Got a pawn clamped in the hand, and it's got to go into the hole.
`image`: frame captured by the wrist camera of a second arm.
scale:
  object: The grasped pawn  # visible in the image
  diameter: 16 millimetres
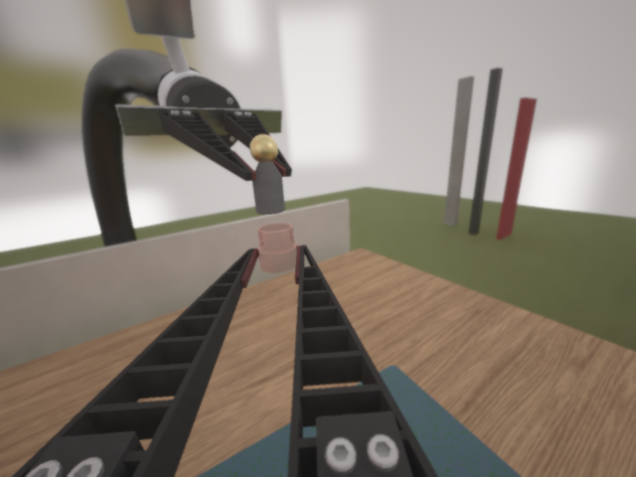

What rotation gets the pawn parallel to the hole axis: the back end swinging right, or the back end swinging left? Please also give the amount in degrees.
0°
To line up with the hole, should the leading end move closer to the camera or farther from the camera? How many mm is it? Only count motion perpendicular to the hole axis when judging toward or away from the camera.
Hard to tell from this view: probably between 5.0 mm closer and 6.0 mm farther. A closer look or another angle would help.
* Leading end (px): (270, 211)
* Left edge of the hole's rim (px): (260, 228)
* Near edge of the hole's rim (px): (275, 231)
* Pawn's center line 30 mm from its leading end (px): (264, 154)
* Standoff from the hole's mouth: 10.3 mm
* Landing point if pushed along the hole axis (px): (273, 229)
